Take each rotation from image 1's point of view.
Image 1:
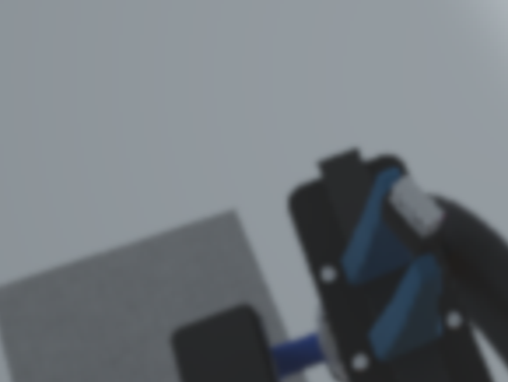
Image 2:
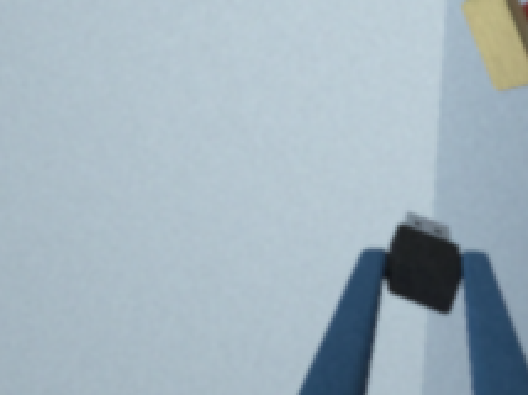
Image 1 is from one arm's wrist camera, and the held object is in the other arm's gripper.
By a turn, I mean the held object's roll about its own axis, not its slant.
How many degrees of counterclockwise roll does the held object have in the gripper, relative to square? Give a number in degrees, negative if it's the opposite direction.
+19.1
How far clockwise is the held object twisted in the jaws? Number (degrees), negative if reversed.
-19.1
